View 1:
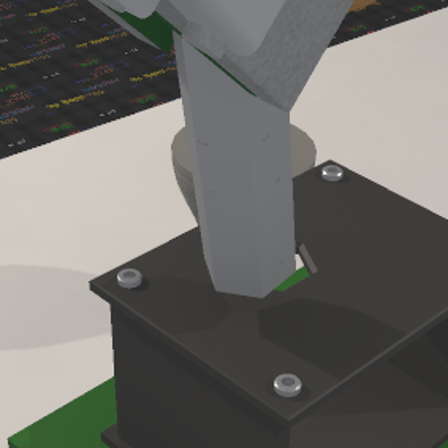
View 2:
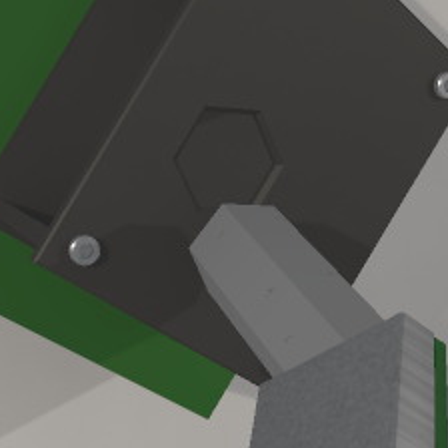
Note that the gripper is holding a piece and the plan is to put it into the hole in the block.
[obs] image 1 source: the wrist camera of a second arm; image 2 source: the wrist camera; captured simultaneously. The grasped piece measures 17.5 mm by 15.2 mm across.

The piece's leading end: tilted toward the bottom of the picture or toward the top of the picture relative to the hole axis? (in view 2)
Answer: Up

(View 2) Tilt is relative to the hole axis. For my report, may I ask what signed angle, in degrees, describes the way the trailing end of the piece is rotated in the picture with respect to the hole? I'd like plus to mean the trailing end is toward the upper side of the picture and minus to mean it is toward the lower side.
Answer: -13.1°

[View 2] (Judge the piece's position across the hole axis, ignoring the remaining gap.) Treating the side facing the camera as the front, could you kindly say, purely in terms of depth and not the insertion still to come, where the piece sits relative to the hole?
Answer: Behind it
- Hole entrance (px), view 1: [268, 261]
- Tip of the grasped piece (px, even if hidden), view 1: [249, 265]
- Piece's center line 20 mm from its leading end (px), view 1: [242, 184]
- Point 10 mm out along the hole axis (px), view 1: [271, 218]
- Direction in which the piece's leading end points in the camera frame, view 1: [0.06, 0.60, 0.80]
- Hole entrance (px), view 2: [230, 162]
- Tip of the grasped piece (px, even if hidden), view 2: [239, 247]
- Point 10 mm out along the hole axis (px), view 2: [257, 171]
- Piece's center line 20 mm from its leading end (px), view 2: [288, 305]
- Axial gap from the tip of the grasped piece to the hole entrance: 7.3 mm
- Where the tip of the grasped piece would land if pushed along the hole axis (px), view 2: [220, 238]
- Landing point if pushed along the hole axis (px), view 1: [248, 297]

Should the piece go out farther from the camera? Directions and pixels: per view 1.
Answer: Yes

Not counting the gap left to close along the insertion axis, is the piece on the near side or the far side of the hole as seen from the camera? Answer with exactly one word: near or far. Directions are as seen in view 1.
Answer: near

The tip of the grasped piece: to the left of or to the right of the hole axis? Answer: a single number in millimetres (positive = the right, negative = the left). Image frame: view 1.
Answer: -3.5

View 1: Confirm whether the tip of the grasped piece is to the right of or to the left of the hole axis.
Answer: Left
